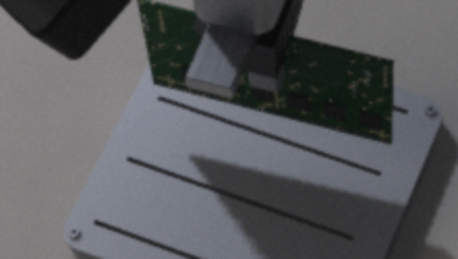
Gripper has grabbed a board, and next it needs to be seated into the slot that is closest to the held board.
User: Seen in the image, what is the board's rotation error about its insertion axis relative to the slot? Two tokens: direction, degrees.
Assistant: anticlockwise 5
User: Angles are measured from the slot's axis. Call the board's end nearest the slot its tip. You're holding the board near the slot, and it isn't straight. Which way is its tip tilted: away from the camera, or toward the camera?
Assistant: toward
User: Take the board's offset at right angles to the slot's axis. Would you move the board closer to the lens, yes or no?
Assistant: No
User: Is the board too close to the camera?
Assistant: Yes.
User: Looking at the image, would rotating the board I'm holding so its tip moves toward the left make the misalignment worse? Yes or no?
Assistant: Yes
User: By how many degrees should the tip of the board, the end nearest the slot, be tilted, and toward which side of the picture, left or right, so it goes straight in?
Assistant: 4° to the right
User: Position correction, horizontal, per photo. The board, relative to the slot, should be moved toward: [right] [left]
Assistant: Left
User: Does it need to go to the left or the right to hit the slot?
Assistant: left
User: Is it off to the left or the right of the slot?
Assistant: right
